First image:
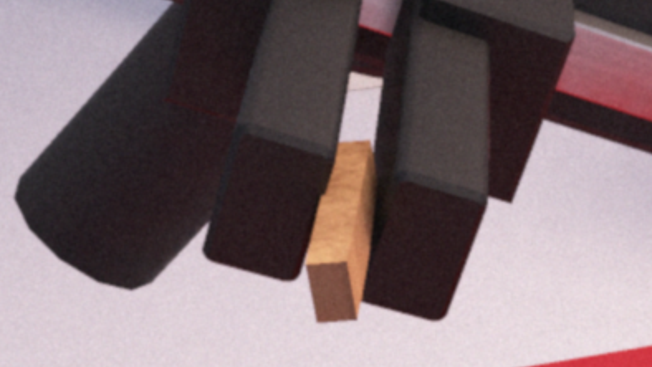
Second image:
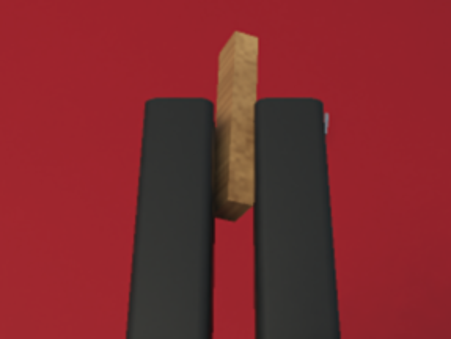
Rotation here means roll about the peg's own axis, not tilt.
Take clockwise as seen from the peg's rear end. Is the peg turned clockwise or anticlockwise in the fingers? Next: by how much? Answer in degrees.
clockwise, 24°

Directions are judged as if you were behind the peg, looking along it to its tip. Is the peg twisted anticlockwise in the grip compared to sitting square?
no

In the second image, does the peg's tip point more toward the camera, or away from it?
away

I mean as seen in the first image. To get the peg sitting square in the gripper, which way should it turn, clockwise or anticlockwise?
clockwise
